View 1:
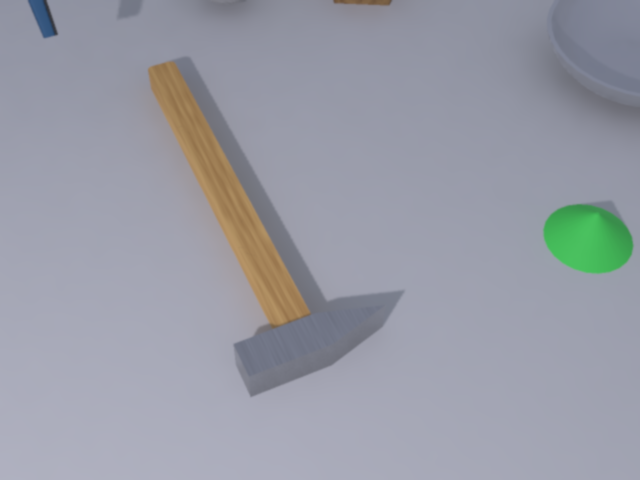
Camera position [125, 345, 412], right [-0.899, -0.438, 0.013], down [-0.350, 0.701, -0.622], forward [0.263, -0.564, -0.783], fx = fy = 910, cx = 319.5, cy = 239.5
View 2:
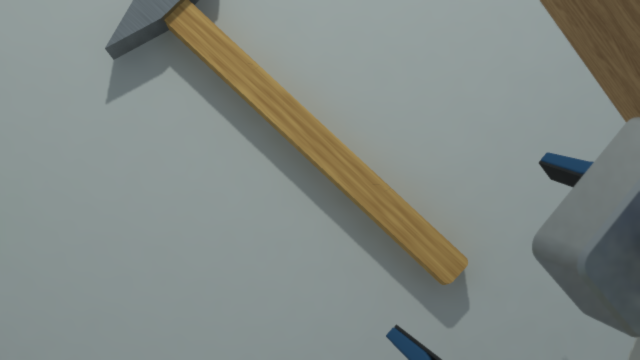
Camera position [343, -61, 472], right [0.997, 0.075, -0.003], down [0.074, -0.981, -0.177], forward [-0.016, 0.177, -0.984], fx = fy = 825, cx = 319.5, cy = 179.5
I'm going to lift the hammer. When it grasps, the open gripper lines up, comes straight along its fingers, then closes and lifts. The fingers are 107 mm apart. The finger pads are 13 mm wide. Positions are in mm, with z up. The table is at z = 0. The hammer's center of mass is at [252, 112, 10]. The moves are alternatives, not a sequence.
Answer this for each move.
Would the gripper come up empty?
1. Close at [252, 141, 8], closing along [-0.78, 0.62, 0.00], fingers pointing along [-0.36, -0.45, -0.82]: No
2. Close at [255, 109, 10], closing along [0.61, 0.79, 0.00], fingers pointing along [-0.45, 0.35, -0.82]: No
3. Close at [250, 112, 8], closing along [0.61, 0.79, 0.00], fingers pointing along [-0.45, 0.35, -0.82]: No
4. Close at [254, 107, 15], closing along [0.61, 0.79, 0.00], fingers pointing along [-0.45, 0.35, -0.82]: No
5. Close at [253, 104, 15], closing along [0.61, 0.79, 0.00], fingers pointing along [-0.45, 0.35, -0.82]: No
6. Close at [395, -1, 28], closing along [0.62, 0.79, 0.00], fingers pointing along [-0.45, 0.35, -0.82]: Yes
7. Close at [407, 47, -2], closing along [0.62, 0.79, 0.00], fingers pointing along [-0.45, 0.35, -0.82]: Yes
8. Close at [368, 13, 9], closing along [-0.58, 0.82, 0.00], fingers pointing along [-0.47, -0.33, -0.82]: Yes
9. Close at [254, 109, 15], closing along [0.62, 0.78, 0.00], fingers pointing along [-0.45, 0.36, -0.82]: No
